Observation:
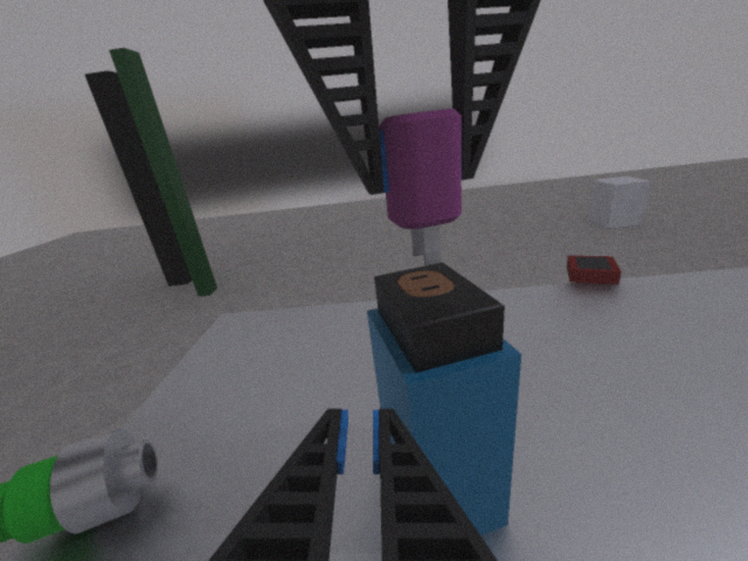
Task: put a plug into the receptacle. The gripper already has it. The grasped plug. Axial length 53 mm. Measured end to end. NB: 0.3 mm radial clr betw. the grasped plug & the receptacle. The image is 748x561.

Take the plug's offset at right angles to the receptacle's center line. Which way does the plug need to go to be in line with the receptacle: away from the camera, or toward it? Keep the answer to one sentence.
It needs to go away from the camera.
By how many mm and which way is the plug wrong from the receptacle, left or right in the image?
1.2 mm right
